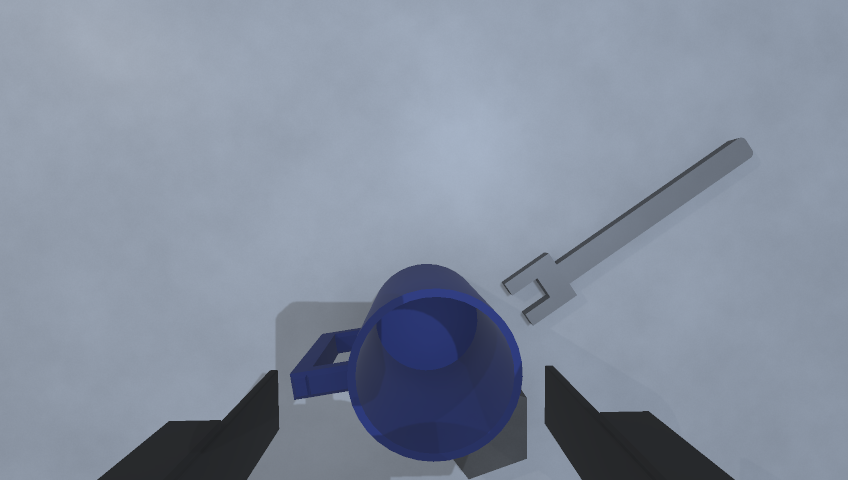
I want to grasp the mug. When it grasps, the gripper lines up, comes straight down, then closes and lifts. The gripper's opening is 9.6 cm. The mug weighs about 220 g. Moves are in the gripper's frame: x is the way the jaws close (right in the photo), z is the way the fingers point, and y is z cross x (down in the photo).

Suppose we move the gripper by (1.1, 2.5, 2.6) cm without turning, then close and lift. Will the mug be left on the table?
No.

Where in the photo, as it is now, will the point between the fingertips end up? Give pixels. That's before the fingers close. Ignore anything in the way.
(437, 427)
